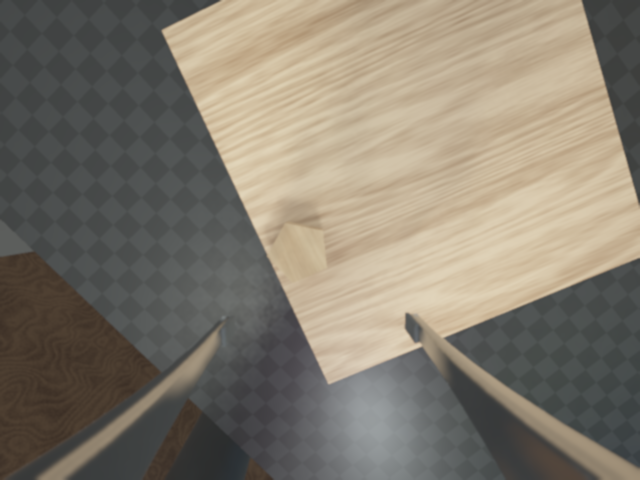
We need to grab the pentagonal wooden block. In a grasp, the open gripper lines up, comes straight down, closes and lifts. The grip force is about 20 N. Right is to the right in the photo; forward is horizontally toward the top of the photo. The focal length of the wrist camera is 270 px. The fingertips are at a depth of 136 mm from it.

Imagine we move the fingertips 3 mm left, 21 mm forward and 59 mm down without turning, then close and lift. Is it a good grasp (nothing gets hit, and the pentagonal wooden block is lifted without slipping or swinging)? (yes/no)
yes

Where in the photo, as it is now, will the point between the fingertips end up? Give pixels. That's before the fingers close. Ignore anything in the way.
(315, 258)

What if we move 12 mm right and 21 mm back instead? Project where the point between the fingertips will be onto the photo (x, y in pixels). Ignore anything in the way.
(342, 360)

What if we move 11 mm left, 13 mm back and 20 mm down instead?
(300, 327)

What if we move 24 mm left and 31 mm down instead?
(280, 300)

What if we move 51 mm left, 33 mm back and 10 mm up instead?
(215, 396)

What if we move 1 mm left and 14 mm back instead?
(317, 347)

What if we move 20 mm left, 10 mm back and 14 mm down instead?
(284, 328)
